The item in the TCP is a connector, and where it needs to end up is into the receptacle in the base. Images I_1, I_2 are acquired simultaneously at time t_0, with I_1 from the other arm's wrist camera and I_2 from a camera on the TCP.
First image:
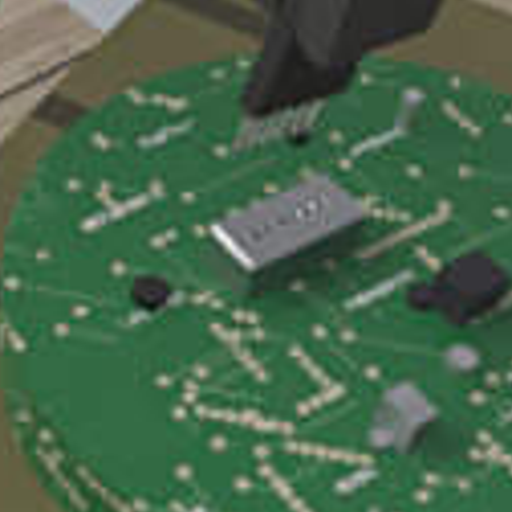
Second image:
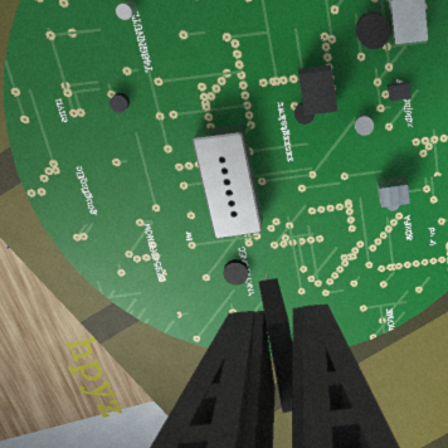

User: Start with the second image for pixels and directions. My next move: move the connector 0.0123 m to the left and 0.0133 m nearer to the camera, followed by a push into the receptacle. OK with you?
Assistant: Not yet. Swing the connector's rear end 4° to the left and 9° further from the camera, pivoting on its leading end. Then make that move, and slide it straight in.
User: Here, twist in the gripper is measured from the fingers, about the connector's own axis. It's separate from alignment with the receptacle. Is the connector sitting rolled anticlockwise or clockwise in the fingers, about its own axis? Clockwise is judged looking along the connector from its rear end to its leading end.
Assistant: anticlockwise
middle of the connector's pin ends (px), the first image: (272, 139)
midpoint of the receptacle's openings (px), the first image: (289, 218)
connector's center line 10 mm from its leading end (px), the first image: (299, 83)
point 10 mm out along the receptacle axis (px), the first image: (302, 170)
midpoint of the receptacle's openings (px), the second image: (228, 187)
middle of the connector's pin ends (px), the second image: (272, 307)
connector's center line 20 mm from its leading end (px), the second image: (280, 343)
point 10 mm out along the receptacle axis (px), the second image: (224, 202)
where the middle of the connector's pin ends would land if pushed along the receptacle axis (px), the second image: (275, 250)
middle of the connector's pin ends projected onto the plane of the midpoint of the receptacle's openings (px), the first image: (237, 288)
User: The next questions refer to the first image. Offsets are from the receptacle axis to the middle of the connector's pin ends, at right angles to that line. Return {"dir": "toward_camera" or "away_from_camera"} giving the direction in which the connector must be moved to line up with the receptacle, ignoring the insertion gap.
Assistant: {"dir": "away_from_camera"}
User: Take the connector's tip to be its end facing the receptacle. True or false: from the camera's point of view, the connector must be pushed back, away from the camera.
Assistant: True
